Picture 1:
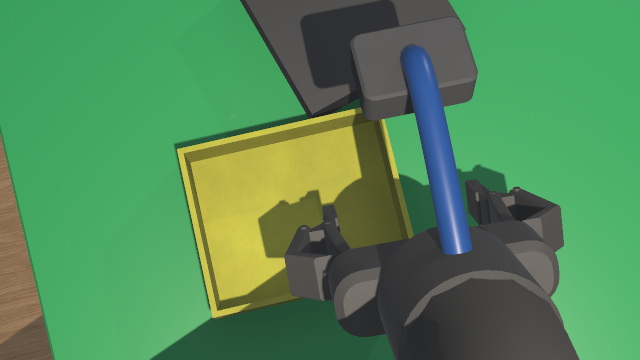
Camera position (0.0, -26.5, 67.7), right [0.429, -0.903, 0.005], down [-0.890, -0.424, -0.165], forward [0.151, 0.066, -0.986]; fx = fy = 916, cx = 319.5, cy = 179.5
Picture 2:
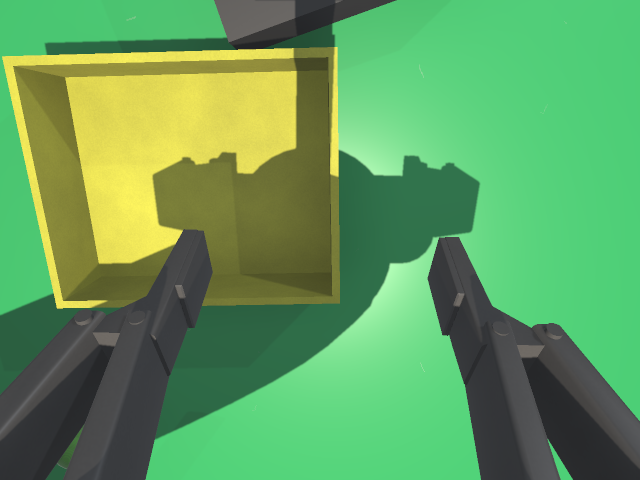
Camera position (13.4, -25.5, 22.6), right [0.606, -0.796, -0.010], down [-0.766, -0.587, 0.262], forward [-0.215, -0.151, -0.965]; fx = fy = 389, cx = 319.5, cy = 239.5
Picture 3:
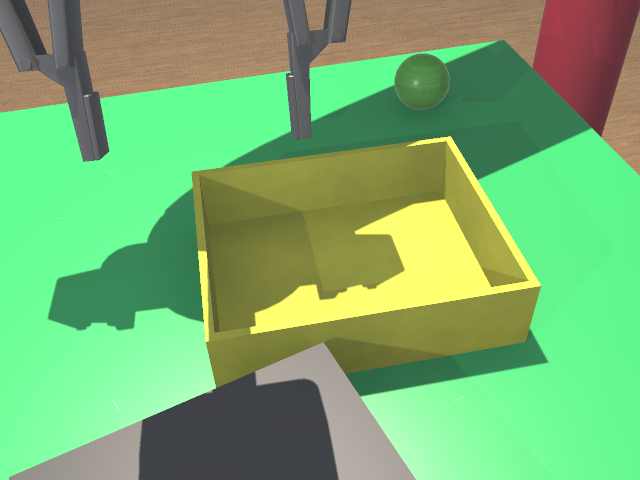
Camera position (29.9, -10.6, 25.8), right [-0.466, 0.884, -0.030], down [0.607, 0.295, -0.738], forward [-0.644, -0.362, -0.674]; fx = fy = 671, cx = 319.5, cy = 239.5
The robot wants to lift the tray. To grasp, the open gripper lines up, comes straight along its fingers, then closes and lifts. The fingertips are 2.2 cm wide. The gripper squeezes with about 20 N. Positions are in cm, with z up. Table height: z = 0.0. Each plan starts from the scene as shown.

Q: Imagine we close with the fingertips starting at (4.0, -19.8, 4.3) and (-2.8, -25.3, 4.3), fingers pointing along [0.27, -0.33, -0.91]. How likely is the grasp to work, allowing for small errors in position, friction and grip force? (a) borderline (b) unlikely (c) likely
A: a

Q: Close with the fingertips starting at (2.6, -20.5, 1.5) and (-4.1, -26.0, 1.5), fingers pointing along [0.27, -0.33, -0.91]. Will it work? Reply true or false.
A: true

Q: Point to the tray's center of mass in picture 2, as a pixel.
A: (201, 183)

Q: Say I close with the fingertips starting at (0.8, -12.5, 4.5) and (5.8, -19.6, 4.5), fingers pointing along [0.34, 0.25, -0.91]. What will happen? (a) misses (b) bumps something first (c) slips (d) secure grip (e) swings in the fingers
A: a

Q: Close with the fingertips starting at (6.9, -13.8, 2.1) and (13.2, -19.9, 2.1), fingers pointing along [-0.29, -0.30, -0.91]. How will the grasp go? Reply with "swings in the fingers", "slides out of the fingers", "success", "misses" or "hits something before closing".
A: hits something before closing

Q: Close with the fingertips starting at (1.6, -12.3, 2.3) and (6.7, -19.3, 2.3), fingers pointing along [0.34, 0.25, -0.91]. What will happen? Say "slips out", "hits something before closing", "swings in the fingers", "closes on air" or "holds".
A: holds

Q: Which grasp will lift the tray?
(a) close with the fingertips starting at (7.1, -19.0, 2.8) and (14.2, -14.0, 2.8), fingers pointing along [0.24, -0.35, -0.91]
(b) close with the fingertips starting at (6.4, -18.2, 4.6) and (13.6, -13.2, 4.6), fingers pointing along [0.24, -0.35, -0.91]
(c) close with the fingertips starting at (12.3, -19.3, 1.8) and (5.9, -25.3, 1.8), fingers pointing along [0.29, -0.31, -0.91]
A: (a)

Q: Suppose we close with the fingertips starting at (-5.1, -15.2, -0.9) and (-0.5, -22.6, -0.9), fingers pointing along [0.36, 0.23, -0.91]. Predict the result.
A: A finger hits the table on the way in.
